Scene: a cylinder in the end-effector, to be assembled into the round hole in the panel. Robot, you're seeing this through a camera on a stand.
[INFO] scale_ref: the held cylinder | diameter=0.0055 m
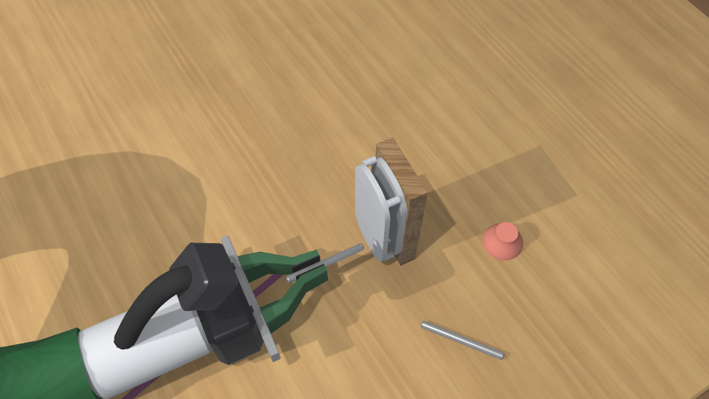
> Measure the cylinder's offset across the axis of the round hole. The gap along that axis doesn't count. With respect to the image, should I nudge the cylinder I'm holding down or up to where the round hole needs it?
down
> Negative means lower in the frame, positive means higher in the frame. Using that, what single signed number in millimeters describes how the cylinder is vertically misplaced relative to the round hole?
+1.3 mm
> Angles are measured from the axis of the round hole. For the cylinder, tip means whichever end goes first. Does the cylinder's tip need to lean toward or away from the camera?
It needs to lean toward the camera.
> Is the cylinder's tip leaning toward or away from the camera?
It's leaning away from the camera.
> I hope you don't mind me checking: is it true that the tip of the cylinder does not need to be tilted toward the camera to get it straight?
No
